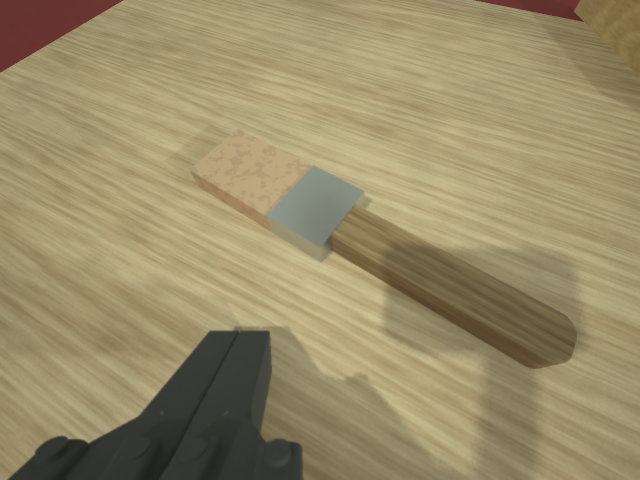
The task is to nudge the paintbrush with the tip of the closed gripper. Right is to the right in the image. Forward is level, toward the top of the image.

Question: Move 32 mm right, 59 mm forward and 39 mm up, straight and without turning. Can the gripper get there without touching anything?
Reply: Yes

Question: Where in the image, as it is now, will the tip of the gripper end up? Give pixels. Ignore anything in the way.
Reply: (334, 131)
